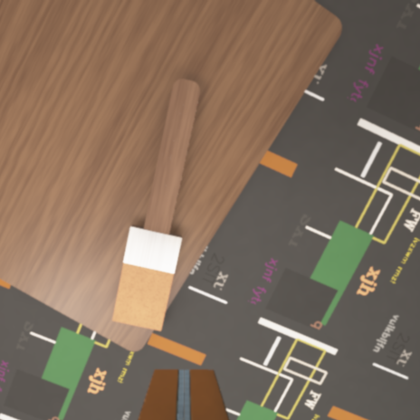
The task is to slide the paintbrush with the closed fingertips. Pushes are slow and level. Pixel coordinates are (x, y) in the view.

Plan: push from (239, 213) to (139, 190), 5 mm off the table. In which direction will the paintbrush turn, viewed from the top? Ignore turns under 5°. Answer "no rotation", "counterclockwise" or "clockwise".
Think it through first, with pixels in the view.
In the view, it goes mostly left.
The center of mass is at (157, 228).
The push's line passes above the center of mass.
Pushing left, above the center of mass, turns it counterclockwise.
Answer: counterclockwise
